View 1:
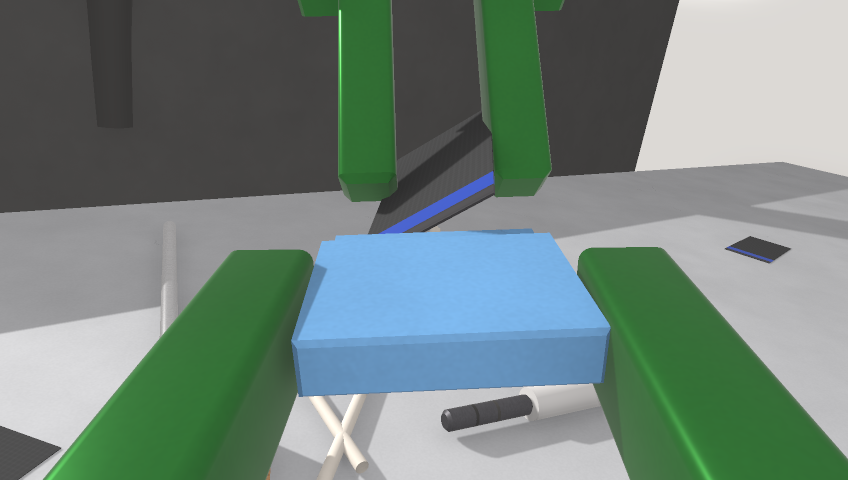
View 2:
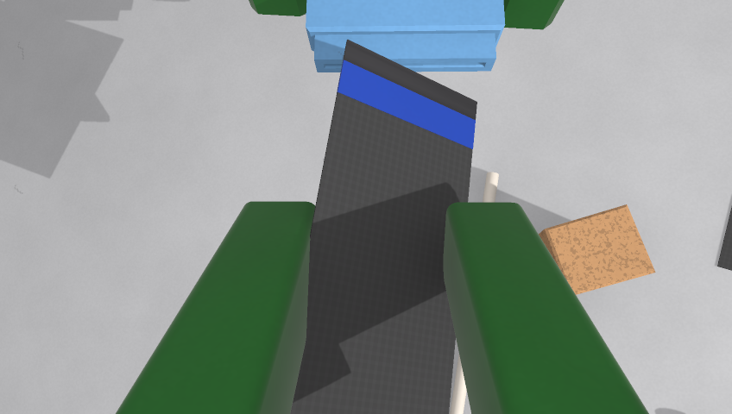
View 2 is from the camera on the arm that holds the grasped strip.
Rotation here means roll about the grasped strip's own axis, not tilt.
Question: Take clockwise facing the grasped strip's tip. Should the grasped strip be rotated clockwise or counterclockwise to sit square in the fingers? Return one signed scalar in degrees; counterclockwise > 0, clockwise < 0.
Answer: -31
